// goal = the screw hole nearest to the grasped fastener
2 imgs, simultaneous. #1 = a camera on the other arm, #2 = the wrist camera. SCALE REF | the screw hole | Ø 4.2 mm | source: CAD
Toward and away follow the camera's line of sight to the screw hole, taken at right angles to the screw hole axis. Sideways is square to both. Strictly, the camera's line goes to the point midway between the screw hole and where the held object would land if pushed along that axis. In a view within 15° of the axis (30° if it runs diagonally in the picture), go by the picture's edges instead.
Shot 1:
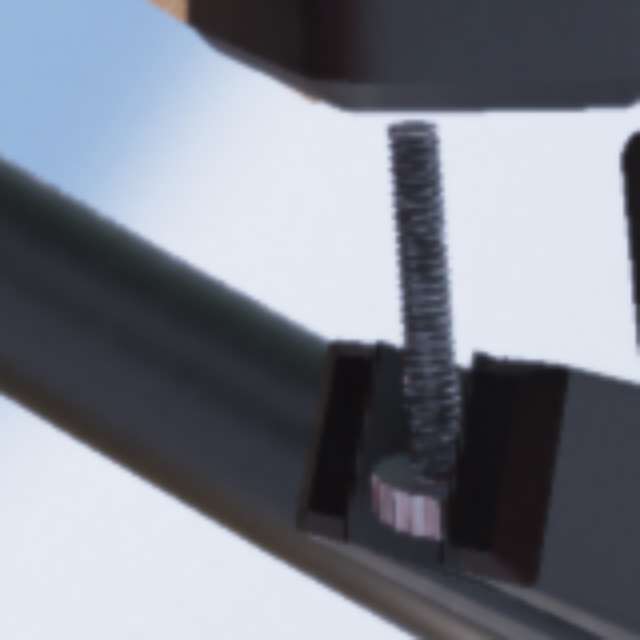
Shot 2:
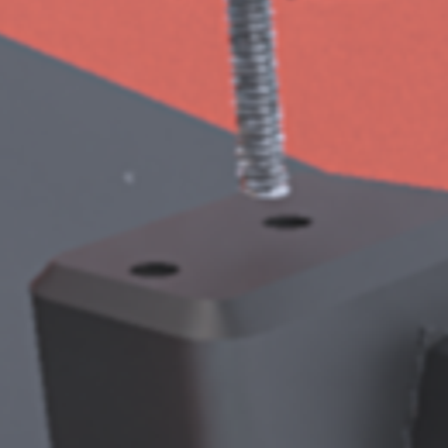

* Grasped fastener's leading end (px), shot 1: (412, 125)
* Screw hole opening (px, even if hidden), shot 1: (410, 79)
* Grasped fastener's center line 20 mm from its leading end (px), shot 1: (430, 375)
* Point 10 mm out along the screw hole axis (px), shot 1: (412, 211)
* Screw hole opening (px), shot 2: (287, 222)
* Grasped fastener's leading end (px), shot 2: (263, 191)
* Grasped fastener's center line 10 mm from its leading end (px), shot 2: (254, 83)
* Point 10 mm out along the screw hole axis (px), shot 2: (275, 115)
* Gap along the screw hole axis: 4.3 mm
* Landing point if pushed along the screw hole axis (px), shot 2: (269, 237)
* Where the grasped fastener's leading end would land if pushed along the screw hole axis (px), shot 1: (411, 70)

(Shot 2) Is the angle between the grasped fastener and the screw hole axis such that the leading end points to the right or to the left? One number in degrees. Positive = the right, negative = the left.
-2

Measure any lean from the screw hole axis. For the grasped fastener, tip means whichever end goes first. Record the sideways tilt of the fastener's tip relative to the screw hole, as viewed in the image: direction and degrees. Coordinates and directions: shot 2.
Left, 2°

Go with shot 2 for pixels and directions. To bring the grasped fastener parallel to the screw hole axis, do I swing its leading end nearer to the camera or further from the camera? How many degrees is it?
4° nearer

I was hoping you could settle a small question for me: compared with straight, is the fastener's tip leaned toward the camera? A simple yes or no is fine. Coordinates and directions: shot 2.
No

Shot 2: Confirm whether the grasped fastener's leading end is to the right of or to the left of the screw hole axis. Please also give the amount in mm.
1.6 mm left

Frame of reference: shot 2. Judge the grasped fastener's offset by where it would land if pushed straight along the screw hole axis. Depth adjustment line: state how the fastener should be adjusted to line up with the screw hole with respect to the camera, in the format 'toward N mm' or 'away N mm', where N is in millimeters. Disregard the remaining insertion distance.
away 4.6 mm

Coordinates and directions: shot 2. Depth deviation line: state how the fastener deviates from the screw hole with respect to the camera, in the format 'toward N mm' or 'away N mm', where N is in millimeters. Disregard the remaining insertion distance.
toward 4.6 mm

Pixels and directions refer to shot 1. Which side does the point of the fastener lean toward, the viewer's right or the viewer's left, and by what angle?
The viewer's left, 3°

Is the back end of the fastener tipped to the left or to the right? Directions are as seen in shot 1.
right
